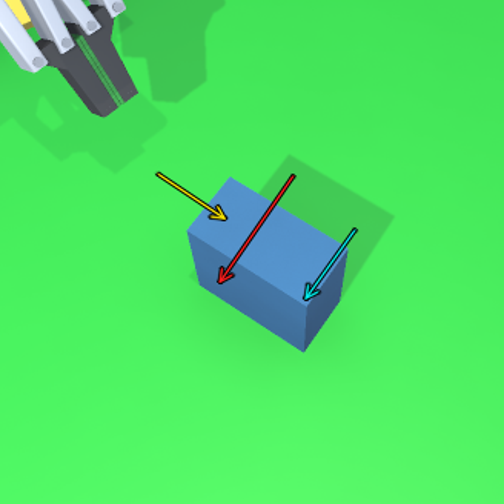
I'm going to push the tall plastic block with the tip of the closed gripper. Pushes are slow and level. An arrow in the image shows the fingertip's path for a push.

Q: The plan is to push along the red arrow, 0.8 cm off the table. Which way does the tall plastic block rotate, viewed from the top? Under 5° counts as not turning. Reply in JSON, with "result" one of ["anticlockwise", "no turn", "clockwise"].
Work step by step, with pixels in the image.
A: The push goes from (293, 176) to (220, 281).
In the image, it goes mostly down.
The center of mass is at (268, 268). Projected to the push's height, it's at (269, 287).
The push's line passes left of the center of mass.
Pushing down, left of the center of mass, turns it counterclockwise.
Answer: {"result": "anticlockwise"}
